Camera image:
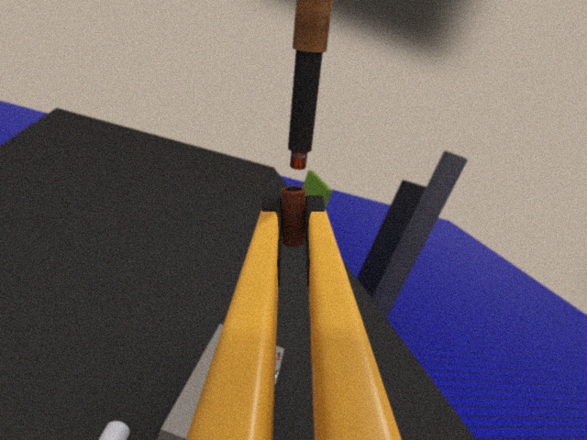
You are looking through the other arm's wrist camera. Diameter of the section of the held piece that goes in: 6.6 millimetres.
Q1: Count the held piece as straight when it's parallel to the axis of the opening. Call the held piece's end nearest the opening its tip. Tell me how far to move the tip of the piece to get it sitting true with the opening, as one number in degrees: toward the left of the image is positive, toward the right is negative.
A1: -5.0°

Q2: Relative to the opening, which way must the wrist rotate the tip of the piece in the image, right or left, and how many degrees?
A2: Right, 5.0 degrees

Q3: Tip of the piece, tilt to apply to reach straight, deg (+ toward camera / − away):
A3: 7.8°

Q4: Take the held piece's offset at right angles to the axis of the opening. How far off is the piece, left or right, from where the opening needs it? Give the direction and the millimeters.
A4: 1.8 mm right

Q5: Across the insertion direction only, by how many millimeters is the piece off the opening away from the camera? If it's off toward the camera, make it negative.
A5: +2.9 mm
